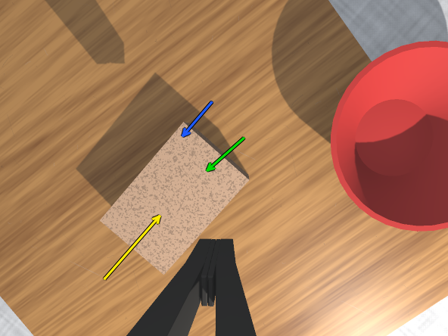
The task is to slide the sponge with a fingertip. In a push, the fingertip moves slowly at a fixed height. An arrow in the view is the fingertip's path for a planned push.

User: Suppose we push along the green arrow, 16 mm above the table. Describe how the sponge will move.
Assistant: It slides along with almost no turn.
